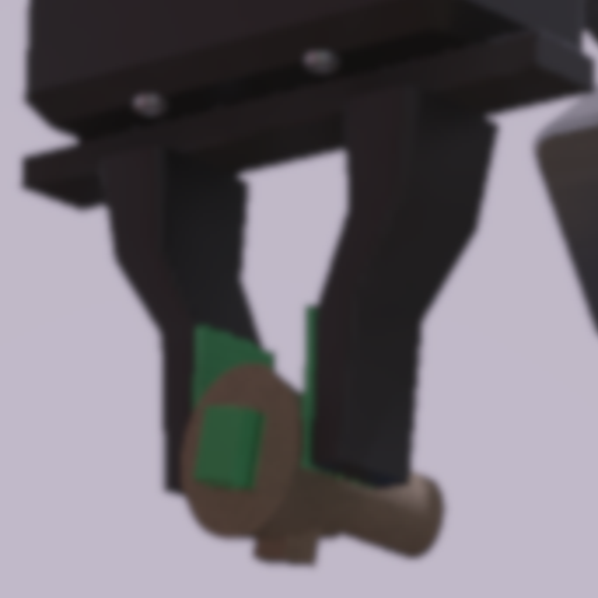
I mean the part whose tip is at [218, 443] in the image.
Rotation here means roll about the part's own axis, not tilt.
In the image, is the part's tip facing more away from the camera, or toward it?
toward
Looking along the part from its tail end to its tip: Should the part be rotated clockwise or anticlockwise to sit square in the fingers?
clockwise
